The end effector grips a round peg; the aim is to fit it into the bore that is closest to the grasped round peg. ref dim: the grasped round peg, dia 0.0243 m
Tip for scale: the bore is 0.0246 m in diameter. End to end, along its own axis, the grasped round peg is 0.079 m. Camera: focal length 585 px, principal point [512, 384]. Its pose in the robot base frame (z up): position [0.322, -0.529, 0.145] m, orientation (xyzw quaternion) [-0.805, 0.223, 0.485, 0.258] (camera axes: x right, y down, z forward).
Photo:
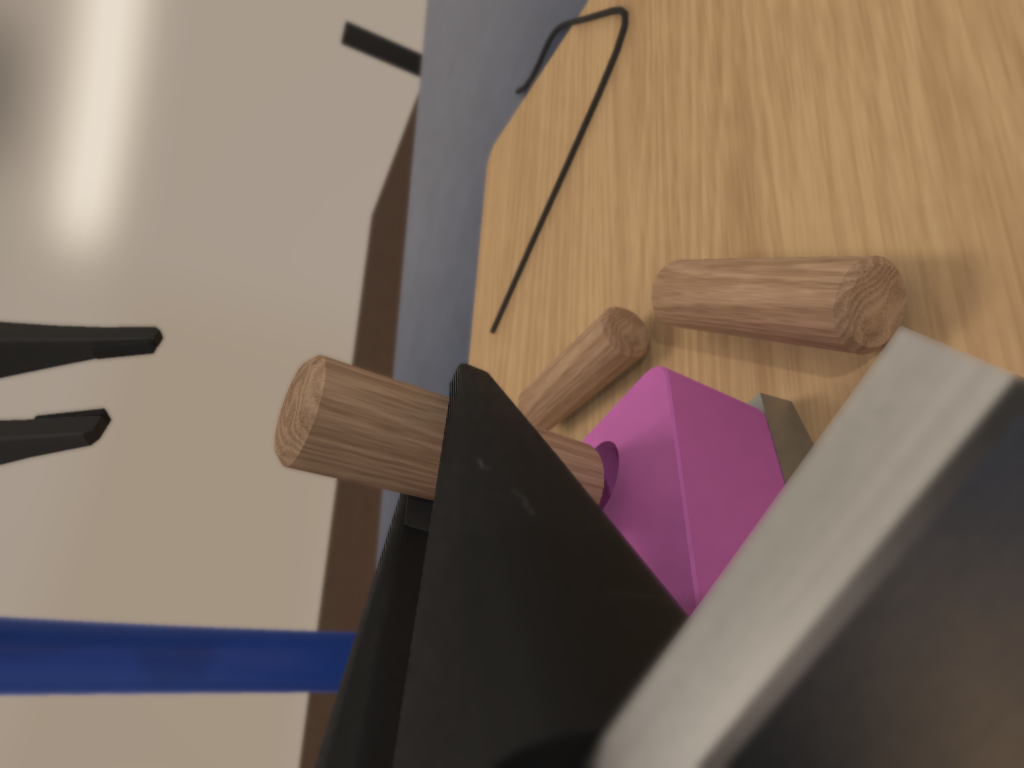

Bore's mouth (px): [595, 480]
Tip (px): [578, 486]
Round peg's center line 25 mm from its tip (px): [505, 466]
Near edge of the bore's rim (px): [614, 487]
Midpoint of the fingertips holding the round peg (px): [445, 429]
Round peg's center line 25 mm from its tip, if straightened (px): [496, 456]
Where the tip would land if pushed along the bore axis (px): [601, 495]
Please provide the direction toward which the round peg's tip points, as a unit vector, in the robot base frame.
[-0.18, 0.01, -0.98]
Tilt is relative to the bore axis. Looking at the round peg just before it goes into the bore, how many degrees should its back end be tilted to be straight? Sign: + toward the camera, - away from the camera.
-16.7°
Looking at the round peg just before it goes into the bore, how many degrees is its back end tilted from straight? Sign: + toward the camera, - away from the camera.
+16.7°
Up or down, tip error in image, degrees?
Up 3.4°
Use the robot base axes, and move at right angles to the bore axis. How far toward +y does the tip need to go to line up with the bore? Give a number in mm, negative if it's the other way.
6.7
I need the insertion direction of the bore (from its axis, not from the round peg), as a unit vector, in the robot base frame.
[0.00, -0.22, -0.98]
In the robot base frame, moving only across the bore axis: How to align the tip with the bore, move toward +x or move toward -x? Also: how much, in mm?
2.9 mm -x
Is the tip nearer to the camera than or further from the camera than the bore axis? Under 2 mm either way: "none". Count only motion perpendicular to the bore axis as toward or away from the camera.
Nearer
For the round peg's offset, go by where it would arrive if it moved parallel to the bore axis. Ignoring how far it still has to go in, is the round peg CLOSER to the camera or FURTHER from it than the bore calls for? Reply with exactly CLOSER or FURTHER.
CLOSER
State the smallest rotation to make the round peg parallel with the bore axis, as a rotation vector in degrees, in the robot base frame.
[-13, -10, 2]
